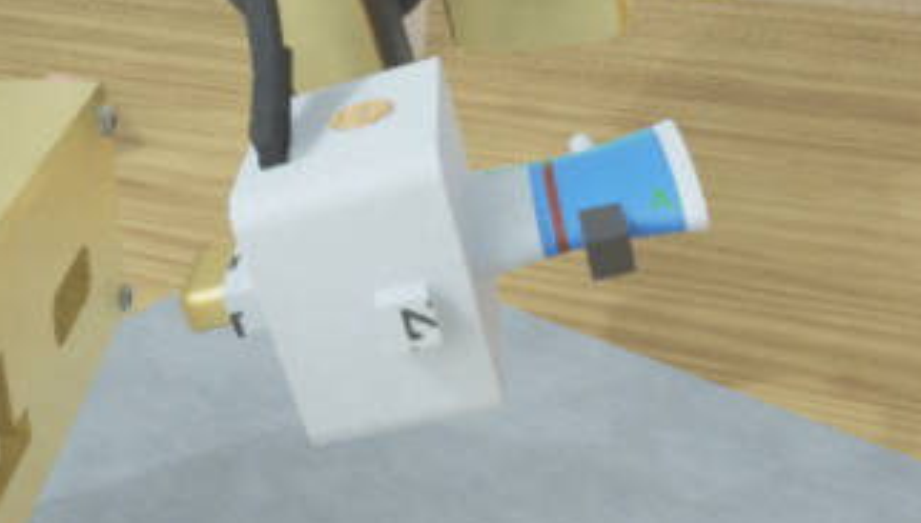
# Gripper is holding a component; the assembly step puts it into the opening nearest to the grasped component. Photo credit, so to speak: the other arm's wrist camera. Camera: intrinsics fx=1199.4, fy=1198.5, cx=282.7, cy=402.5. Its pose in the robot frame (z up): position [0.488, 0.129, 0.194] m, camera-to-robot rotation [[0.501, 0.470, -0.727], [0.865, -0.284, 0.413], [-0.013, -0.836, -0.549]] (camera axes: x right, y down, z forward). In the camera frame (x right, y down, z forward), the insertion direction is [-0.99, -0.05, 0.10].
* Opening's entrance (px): (72, 295)
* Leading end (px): (196, 291)
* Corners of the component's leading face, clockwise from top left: (198, 249), (212, 284), (193, 337), (178, 300)
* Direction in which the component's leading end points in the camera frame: [-0.94, 0.20, 0.26]
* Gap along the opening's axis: 20.3 mm
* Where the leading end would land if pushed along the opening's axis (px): (83, 287)
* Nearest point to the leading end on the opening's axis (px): (189, 300)

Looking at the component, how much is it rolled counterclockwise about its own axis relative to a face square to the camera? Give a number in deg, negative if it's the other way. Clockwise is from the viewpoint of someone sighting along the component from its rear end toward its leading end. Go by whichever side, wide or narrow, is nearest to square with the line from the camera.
24

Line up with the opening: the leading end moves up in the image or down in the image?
Down

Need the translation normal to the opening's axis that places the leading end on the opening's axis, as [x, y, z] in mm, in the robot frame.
[5.1, -3.8, 1.8]

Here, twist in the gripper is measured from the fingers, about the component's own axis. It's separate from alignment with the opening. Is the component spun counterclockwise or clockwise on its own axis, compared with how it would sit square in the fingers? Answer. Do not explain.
Clockwise

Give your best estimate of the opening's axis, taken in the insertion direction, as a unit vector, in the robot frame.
[-0.60, -0.80, 0.00]

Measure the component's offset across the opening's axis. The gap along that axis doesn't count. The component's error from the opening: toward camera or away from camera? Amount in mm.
Away from camera, 6.4 mm.

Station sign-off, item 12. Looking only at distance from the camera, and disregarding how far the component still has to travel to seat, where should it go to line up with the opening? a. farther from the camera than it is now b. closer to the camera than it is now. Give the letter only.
b

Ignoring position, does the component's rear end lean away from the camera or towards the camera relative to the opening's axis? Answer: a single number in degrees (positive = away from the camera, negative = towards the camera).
-8

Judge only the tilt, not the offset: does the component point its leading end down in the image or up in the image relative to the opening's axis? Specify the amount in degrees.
15° down

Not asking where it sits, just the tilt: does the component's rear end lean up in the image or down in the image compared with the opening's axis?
Up

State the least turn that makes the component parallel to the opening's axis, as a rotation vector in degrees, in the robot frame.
[-14, 10, 0]
